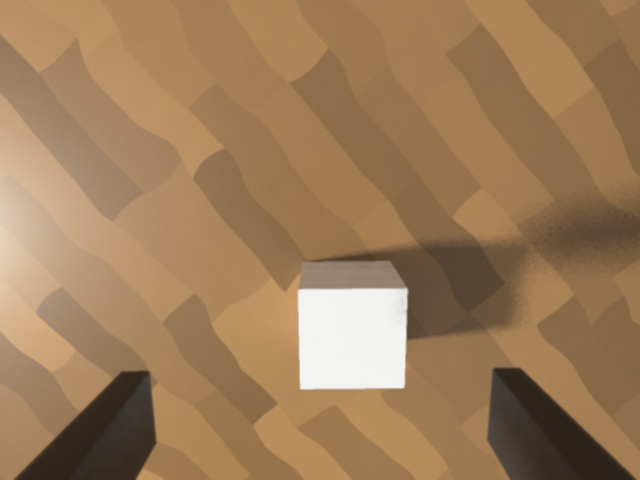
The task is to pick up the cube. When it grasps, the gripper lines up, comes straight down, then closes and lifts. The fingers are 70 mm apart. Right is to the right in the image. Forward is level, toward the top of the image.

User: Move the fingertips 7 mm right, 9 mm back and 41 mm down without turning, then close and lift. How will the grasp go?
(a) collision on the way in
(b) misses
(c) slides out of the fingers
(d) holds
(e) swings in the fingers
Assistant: b

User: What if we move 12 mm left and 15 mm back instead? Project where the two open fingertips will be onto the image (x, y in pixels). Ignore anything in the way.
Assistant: (104, 471) and (429, 468)

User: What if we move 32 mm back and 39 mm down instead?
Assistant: (208, 426) and (433, 424)

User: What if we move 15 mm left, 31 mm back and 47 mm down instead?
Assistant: (170, 409) and (381, 407)

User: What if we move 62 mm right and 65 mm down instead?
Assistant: (396, 301) and (593, 299)
